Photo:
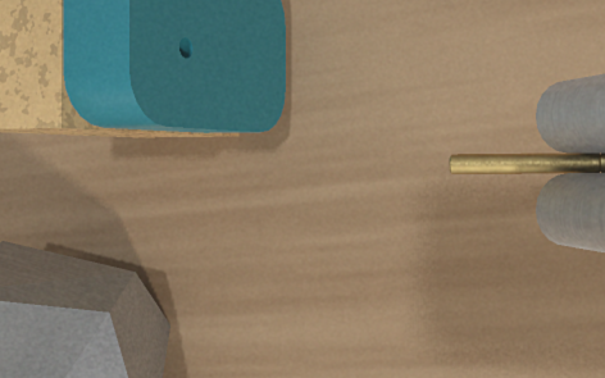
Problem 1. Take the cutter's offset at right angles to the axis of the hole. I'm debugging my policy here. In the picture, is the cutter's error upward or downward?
Downward

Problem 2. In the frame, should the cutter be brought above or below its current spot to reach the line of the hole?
Above

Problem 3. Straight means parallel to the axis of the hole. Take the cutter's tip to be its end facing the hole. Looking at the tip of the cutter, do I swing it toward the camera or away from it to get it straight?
Away

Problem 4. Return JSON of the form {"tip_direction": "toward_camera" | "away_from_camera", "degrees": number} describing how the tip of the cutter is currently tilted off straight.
{"tip_direction": "toward_camera", "degrees": 13}

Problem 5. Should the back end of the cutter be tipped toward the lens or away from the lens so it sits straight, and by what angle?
Toward the lens, 13°

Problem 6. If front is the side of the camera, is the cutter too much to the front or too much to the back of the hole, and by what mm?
Too much to the front, 22 mm.

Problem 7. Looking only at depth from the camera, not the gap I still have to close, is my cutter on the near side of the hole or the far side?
It's on the near side.
